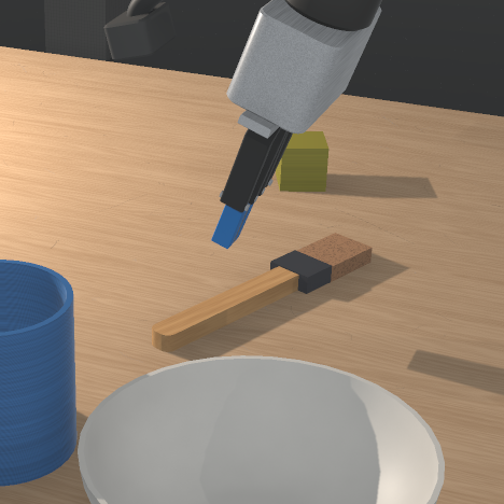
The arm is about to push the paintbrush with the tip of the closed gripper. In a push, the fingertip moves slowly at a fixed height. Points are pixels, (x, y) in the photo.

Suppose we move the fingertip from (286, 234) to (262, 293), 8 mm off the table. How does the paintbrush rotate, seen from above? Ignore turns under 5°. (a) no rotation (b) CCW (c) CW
a
